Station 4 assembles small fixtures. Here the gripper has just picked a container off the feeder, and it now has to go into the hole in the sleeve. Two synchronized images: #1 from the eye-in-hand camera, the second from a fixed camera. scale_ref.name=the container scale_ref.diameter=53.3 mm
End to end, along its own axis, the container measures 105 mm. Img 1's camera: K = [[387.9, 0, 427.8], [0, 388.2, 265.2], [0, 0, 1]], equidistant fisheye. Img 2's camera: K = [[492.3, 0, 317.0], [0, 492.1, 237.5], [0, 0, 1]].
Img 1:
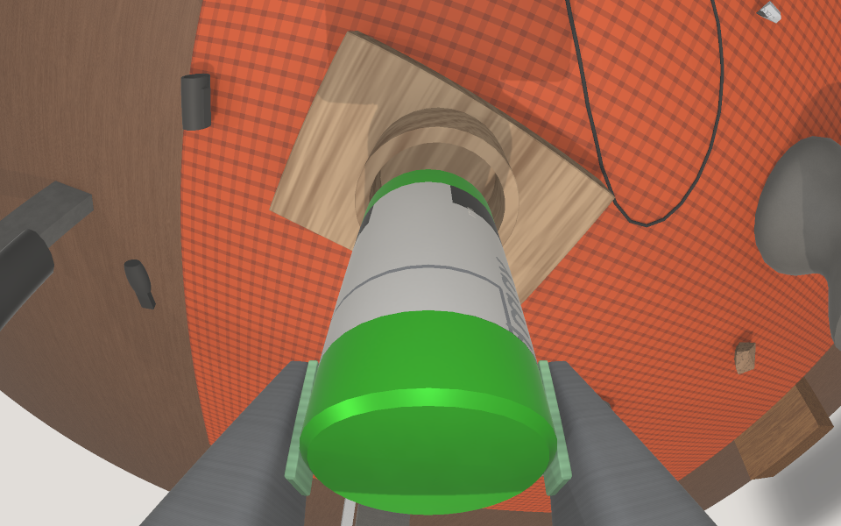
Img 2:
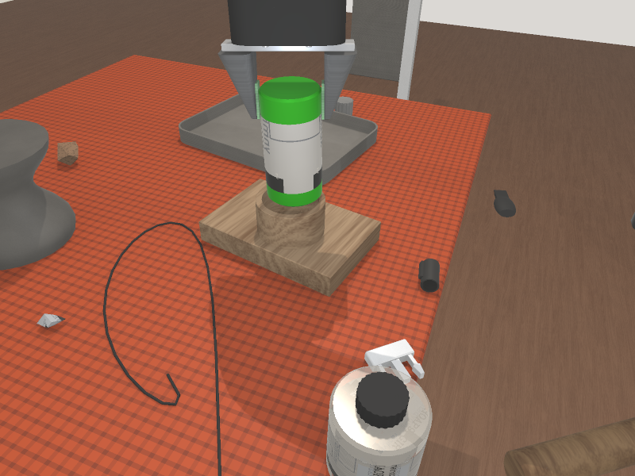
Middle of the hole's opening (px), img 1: [436, 208]
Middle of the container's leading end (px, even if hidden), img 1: [428, 229]
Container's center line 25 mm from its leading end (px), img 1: [428, 261]
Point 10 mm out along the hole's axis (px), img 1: [436, 219]
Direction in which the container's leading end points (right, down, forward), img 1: [0.00, -0.54, 0.84]
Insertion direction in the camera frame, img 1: [0.03, -0.57, 0.82]
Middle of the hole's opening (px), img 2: [290, 198]
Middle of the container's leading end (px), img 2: [294, 192]
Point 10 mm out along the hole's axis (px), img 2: [290, 189]
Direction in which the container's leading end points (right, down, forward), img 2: [0.01, 0.78, 0.63]
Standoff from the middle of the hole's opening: 1.3 mm
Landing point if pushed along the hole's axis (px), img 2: [294, 193]
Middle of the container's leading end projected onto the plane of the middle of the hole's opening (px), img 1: [428, 227]
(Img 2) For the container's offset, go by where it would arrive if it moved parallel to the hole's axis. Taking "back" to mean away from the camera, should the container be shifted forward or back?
forward
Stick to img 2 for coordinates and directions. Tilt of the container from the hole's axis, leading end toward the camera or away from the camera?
Away
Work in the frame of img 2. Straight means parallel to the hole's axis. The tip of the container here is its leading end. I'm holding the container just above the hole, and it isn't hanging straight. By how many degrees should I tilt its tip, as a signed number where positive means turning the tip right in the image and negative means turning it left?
-2°
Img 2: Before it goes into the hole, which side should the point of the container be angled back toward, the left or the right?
It should be angled back toward the left.
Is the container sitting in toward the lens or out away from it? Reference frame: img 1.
out
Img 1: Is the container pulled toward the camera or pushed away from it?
pushed
